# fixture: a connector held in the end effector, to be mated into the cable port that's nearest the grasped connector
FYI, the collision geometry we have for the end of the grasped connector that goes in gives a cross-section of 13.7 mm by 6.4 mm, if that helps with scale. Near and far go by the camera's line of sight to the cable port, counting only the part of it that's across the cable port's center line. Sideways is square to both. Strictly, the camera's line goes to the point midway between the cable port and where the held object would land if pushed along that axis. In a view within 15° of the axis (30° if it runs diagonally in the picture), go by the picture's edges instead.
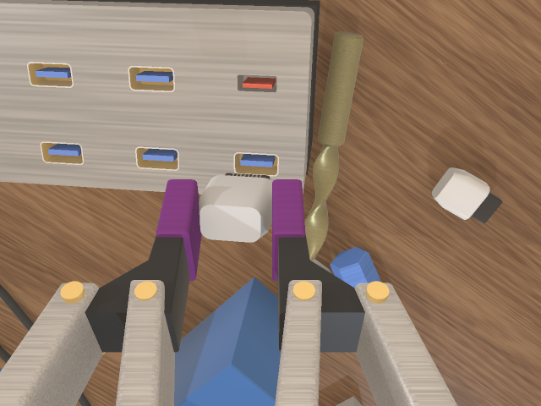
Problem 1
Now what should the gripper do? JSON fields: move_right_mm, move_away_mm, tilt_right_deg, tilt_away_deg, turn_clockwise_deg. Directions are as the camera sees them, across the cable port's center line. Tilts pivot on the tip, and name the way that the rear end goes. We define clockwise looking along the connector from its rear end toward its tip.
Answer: {"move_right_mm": 0.1, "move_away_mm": 0.2, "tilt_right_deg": 0, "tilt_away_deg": 0, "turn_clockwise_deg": 0}
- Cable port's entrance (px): (256, 164)
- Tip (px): (247, 183)
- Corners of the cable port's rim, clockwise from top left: (235, 153), (277, 155), (277, 175), (235, 173)
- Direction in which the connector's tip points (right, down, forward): [0.12, -0.40, 0.91]
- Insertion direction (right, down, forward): [0.11, -0.40, 0.91]
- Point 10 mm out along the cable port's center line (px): (251, 174)
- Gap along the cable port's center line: 19 mm
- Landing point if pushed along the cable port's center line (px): (256, 163)
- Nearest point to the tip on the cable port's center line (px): (247, 184)
